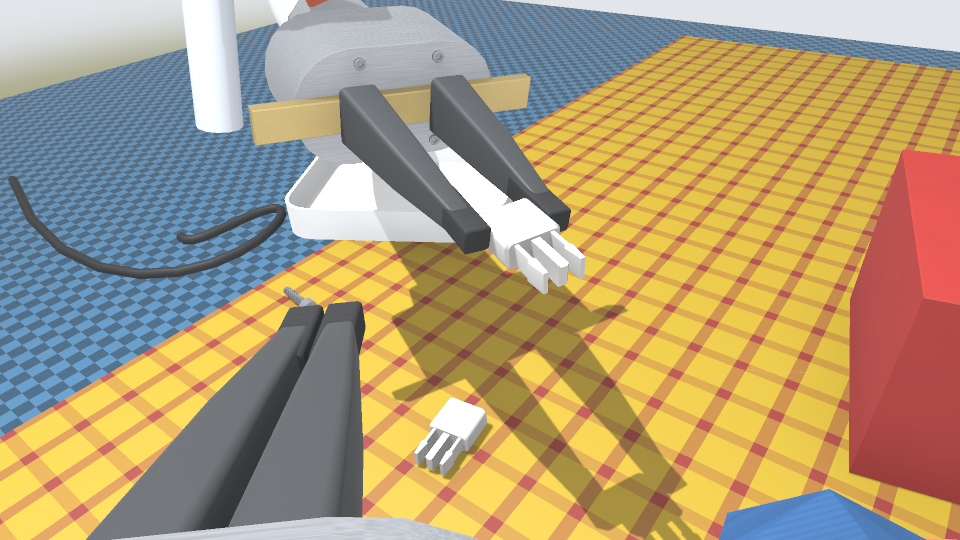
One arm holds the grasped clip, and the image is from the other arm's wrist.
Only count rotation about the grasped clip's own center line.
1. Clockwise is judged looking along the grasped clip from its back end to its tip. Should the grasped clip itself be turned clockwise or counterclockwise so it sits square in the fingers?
Counterclockwise

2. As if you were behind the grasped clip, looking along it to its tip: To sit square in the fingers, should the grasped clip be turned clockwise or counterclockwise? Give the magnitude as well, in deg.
7 deg counterclockwise
